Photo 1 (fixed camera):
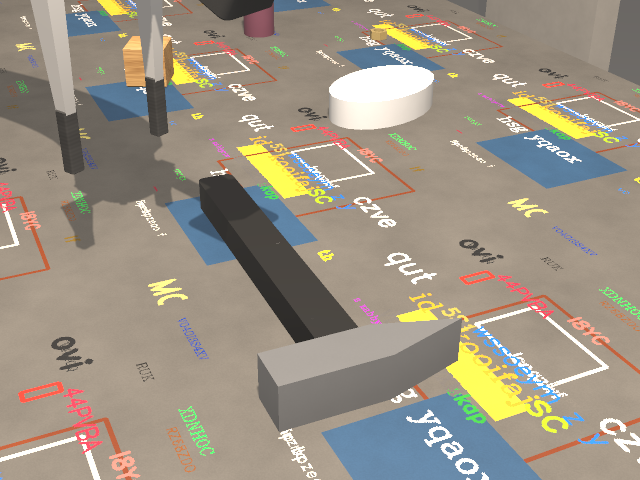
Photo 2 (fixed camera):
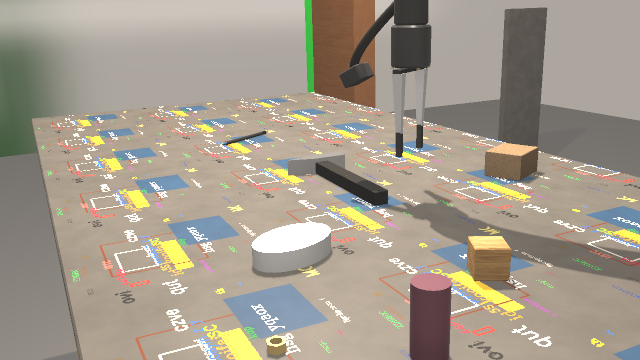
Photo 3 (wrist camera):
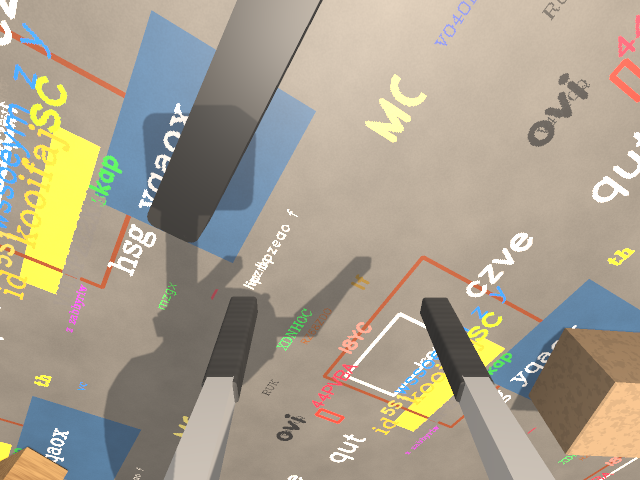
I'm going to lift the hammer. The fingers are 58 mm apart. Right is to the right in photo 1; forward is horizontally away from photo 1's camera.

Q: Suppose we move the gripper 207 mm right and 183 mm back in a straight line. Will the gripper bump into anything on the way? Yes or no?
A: No
